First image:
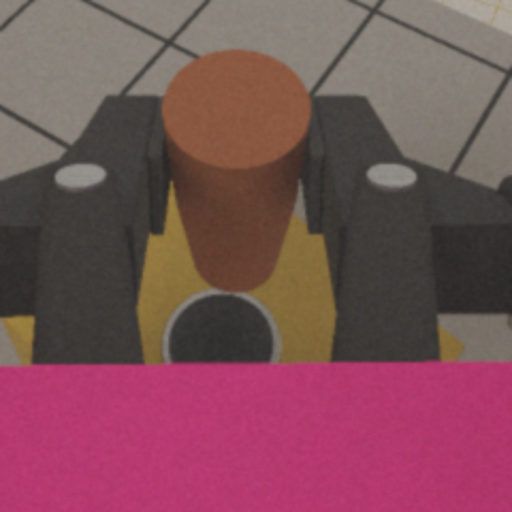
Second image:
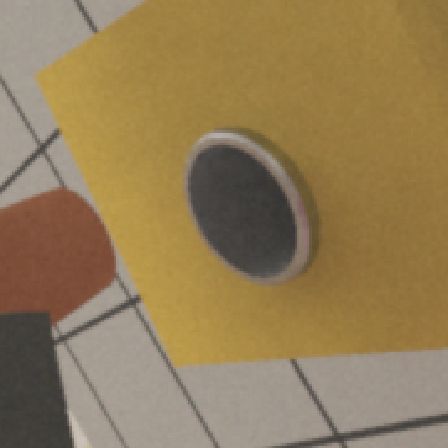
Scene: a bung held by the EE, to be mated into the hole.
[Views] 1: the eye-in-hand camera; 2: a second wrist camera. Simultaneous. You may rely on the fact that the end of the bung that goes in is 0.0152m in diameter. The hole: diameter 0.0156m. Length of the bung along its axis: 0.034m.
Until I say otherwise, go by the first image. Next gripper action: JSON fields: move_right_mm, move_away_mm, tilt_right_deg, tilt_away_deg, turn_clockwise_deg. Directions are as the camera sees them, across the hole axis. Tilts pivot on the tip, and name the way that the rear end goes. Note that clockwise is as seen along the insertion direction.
{"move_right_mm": -2.2, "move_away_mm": -5.4, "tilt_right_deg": 0, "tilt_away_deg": 0, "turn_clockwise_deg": 0}
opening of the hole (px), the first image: (220, 342)
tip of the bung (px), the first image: (235, 253)
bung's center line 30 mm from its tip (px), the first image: (236, 126)
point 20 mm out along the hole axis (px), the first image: (219, 282)
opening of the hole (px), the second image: (240, 212)
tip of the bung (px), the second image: (78, 239)
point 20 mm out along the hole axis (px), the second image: (92, 293)
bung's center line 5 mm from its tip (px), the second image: (40, 259)
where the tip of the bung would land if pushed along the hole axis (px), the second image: (207, 170)
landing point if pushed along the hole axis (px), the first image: (235, 308)
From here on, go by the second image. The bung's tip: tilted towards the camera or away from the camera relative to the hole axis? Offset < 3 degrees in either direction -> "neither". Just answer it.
neither
